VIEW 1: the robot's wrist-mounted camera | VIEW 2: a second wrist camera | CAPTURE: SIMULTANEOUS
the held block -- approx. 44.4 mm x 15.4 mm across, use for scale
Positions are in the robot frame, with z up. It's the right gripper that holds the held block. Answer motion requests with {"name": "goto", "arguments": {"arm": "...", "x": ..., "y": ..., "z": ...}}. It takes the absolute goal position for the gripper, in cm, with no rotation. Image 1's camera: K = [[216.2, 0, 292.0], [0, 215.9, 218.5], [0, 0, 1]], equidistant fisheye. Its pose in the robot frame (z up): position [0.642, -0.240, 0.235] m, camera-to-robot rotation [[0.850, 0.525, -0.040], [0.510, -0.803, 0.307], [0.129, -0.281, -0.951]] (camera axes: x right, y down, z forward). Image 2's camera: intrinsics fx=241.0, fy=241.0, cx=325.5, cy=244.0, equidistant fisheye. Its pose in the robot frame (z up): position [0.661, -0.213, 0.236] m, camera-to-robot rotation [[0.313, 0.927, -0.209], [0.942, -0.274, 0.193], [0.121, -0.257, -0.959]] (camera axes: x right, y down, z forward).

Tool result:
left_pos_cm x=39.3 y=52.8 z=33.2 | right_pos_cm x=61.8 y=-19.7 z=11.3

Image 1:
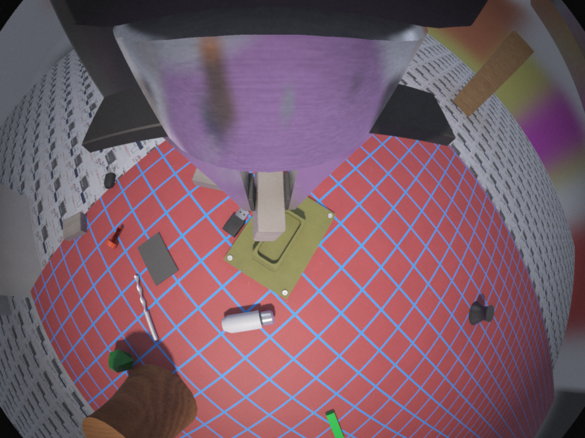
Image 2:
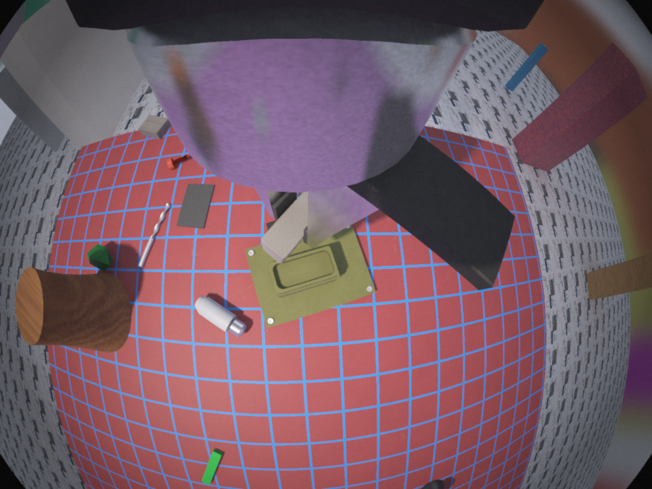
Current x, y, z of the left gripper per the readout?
x=39.3 y=52.8 z=33.2
